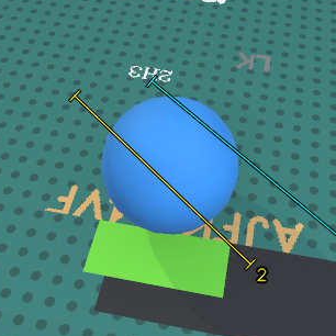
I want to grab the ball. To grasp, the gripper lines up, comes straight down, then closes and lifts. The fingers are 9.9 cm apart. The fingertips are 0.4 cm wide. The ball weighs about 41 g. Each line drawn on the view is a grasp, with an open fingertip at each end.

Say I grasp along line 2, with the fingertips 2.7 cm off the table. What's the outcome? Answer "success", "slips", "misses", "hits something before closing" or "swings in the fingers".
success
